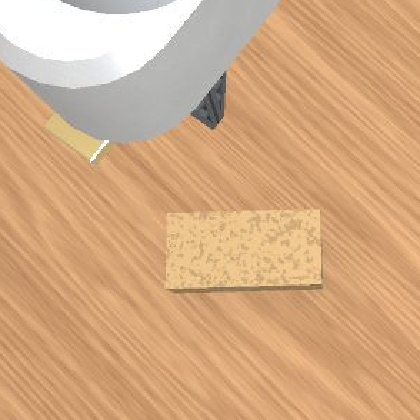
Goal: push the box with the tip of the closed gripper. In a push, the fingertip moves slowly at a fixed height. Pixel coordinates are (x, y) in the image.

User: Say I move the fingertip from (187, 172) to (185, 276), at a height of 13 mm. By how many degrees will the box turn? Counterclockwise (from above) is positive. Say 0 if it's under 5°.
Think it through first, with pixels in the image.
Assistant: In the image, it goes mostly down.
The center of mass is at (246, 251).
The push's line passes left of the center of mass.
Pushing down, left of the center of mass, turns it counterclockwise.
Answer: 37
